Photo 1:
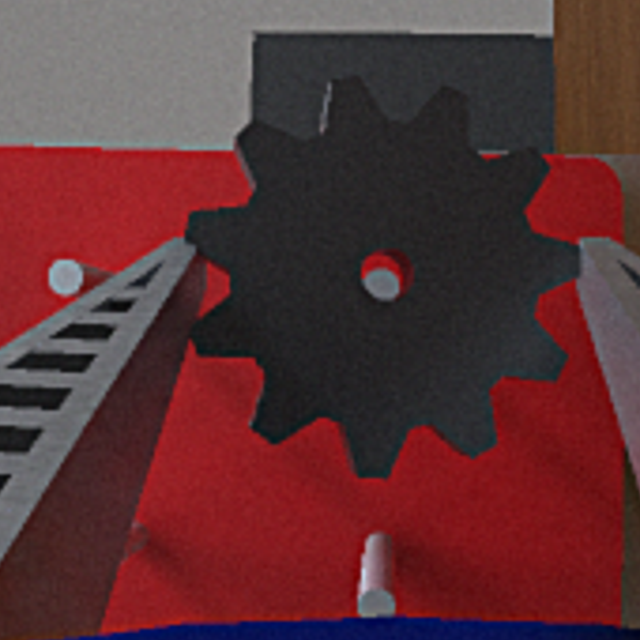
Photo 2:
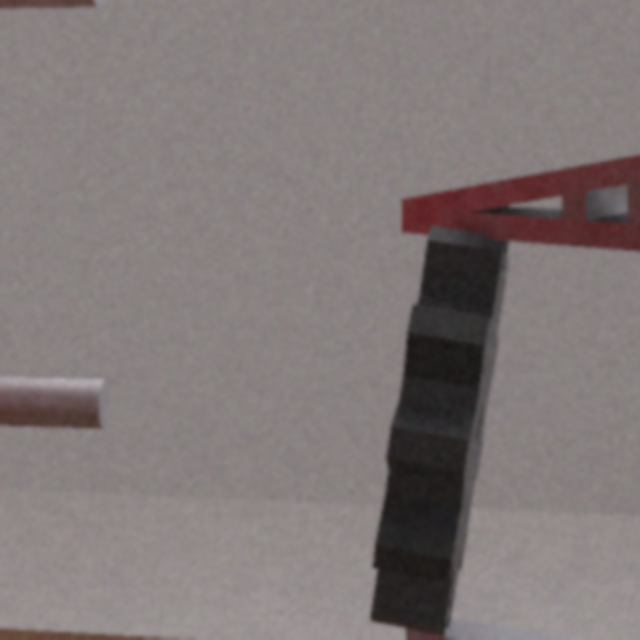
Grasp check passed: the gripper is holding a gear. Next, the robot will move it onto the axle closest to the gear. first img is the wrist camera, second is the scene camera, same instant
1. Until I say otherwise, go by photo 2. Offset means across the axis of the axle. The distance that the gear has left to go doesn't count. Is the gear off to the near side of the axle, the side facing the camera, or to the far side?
near
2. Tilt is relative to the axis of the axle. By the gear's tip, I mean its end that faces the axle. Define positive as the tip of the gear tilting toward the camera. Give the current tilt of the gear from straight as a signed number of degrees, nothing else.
2.4
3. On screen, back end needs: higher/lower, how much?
Higher, 8.5°
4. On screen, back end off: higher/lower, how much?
Lower, 8.5°
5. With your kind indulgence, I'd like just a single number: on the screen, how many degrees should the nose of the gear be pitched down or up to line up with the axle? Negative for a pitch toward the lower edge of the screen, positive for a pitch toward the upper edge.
-8.5°
